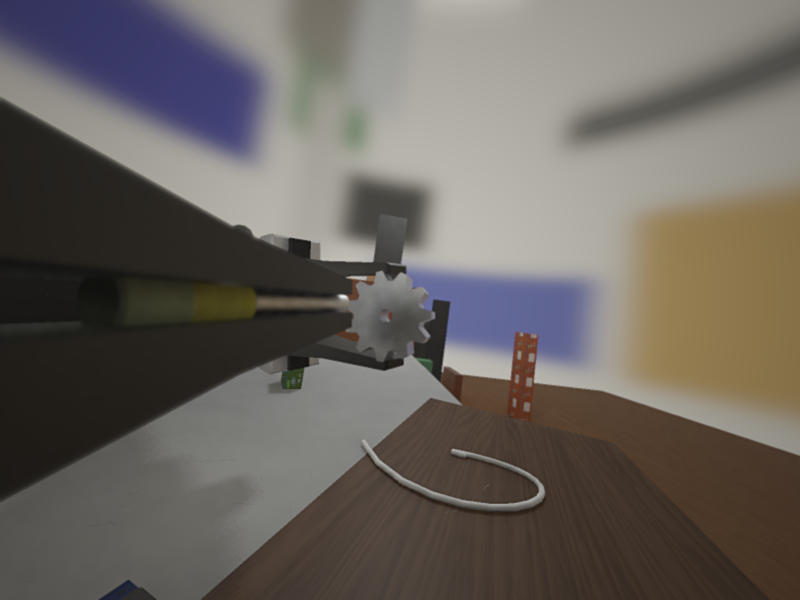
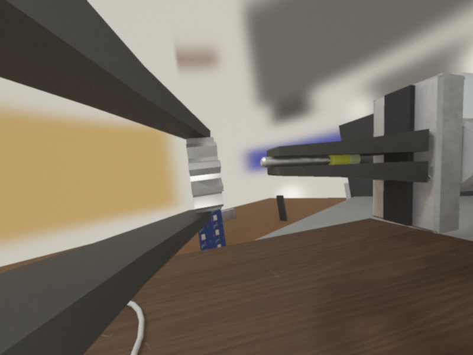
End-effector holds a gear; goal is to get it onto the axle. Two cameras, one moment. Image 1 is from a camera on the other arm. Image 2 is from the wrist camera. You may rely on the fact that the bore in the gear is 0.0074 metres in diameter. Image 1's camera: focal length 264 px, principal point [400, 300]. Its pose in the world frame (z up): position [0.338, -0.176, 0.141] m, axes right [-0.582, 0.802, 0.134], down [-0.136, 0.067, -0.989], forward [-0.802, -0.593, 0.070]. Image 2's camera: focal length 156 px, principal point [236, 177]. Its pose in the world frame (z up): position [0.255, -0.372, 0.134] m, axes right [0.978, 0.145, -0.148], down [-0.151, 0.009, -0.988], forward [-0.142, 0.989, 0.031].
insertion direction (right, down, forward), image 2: [0.97, -0.05, 0.24]

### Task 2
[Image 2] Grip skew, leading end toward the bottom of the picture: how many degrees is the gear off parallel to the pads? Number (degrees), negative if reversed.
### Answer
-7
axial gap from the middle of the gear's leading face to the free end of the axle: 30 mm
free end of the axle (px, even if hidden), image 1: [343, 303]
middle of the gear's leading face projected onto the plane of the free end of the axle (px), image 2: [256, 171]
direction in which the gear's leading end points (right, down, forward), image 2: [0.96, -0.13, 0.24]
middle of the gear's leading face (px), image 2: [216, 173]
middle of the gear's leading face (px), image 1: [385, 315]
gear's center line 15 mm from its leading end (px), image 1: [393, 316]
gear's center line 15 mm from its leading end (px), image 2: [194, 176]

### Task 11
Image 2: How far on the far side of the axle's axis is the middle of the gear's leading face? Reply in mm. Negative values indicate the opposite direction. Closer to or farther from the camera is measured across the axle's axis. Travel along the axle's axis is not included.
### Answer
10

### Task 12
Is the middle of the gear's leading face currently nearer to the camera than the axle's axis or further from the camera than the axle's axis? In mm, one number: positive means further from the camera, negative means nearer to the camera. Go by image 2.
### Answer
10
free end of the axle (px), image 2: [261, 162]
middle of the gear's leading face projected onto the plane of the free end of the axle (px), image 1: [365, 318]
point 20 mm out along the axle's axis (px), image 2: [232, 163]
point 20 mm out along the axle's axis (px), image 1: [361, 303]

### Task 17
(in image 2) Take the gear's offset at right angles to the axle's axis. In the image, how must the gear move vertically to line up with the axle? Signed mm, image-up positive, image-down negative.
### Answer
+6 mm

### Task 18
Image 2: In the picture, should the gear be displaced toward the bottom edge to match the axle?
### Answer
No
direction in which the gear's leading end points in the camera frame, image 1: [-0.24, -0.09, -0.97]

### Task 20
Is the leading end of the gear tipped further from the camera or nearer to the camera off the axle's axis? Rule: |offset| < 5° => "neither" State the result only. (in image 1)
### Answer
neither
